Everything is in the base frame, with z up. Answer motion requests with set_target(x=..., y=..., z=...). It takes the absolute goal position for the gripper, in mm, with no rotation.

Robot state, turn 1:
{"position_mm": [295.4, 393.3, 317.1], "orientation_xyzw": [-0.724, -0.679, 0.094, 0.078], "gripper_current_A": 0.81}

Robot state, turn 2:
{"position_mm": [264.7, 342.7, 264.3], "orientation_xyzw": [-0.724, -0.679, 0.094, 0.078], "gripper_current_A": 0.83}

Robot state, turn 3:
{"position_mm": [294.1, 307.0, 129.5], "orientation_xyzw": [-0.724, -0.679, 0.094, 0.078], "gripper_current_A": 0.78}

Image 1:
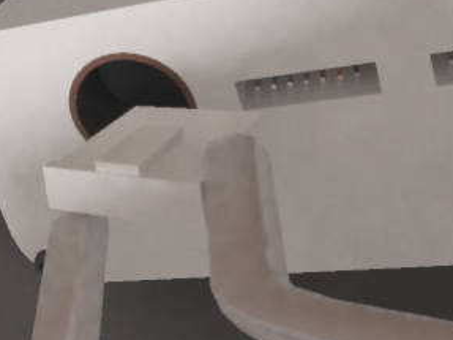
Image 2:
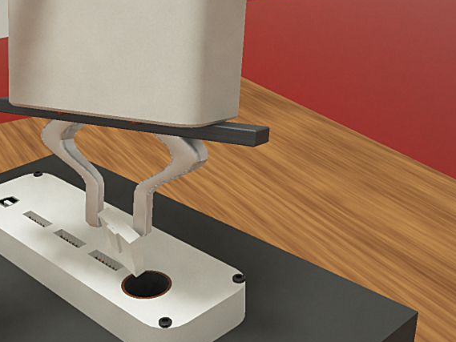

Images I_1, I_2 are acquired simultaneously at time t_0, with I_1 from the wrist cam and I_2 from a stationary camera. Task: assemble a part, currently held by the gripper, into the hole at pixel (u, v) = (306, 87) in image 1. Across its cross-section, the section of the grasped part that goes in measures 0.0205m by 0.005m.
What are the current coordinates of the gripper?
[294.1, 307.0, 129.5]

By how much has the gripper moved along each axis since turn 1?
[-1.3, -86.3, -187.6]

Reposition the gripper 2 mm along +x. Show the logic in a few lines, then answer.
Now at [294.1, 307.0, 129.5]
Move by [2.0, 0.0, 0.0]
x: 294.1 + 2.0 = 296.1
y: 307.0 + 0.0 = 307.0
z: 129.5 + 0.0 = 129.5
Answer: set_target(x=296.1, y=307.0, z=129.5)
